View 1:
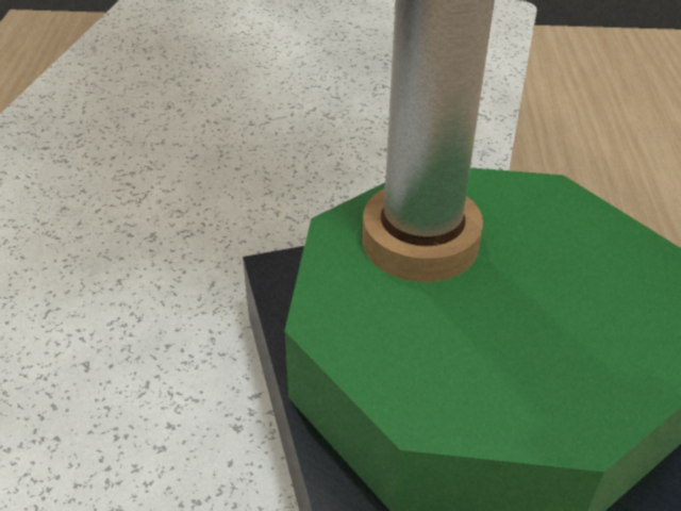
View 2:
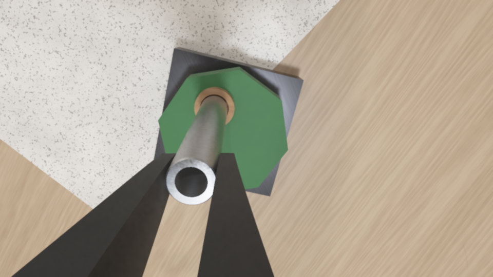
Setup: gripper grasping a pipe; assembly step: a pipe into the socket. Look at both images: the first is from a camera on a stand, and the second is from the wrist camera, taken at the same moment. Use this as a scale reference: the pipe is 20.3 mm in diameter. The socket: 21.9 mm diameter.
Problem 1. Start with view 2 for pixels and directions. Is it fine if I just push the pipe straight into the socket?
Yes. It's lined up and straight, so guide it straight in.
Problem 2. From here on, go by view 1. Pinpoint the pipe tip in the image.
(423, 209)
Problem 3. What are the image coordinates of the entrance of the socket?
(422, 217)
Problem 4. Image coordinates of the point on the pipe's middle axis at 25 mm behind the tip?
(431, 126)
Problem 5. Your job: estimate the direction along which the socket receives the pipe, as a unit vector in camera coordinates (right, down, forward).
[-0.01, 0.73, 0.68]
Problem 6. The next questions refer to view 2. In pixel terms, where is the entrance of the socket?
(214, 108)
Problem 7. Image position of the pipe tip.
(214, 109)
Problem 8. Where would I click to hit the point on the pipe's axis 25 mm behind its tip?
(211, 116)
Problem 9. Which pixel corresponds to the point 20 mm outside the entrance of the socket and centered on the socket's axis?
(212, 114)
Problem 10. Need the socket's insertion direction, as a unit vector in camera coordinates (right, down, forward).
[-0.02, -0.29, 0.96]
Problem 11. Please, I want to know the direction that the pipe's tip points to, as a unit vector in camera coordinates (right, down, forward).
[-0.02, -0.29, 0.96]
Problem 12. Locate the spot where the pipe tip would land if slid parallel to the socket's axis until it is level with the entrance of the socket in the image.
(214, 108)
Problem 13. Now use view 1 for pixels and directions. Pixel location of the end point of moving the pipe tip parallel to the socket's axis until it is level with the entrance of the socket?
(422, 217)
